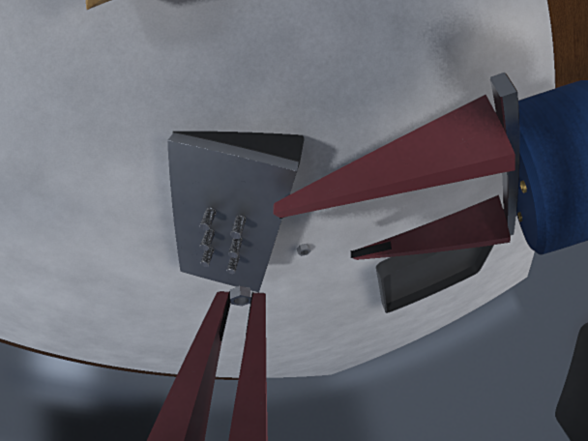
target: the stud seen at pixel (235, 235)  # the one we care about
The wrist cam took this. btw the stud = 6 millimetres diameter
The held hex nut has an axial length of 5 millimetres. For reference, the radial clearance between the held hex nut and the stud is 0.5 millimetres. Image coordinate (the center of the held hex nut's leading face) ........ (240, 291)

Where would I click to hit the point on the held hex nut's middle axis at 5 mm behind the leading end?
(241, 300)

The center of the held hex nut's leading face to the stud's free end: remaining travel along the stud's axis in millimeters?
29.9 mm

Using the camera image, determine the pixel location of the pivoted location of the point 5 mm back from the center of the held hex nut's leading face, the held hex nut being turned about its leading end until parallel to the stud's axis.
(238, 300)

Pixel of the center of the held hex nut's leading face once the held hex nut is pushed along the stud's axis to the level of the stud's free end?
(253, 242)

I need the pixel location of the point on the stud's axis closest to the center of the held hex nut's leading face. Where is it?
(220, 284)

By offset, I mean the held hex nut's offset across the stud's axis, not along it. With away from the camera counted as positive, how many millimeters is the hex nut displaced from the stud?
1.6 mm

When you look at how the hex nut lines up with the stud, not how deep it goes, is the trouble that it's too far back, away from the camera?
Yes

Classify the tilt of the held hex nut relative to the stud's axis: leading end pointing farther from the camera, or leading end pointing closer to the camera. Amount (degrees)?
5.3° farther

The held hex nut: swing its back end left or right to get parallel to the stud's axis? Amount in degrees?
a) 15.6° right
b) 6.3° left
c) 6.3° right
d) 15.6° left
d
